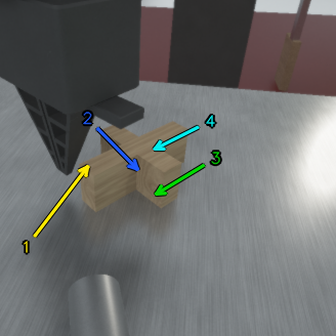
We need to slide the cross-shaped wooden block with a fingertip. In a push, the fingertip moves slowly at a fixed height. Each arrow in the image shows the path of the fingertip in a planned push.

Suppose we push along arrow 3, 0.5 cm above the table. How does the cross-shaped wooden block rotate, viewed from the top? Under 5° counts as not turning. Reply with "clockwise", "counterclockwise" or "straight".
clockwise
